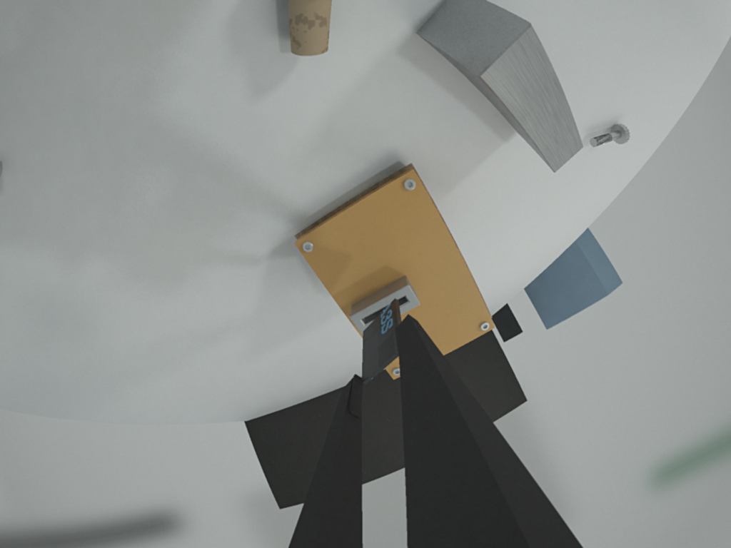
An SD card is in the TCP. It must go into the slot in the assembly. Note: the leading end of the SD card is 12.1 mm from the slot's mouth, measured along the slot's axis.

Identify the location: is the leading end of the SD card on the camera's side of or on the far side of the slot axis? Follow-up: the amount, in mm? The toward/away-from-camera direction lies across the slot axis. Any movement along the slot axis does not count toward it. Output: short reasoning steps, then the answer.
Leading end at [380, 316], slot at [384, 311]
Gap along the axis ≈ 12.1 mm
Pushed straight in, it lands at [379, 304]
Its miss has a component of 6.9 px towards the camera
Scale that way ≈ 1.79 px/mm
Offset = 6.9 / 1.79 = 3.9 mm
=> camera's side, 3.9 mm

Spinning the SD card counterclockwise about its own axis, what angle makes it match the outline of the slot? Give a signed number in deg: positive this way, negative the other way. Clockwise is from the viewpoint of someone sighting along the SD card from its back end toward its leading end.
-22

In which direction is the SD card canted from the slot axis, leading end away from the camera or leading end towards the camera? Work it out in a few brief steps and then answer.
If it were straight, the SD card would be seen about 28° from end-on
It's seen about 38° from end-on
Its back end leans 38 - 28 = 10° away from the camera, so its leading end points towards the camera
=> towards

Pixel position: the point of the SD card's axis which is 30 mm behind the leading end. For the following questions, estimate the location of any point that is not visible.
[382, 363]

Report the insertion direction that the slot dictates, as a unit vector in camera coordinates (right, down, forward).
[0.02, -0.35, 0.94]

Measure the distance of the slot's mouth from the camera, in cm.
15.2 cm

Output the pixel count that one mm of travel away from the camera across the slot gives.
1.8

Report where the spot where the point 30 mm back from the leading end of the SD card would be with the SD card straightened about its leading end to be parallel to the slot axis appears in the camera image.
[381, 354]
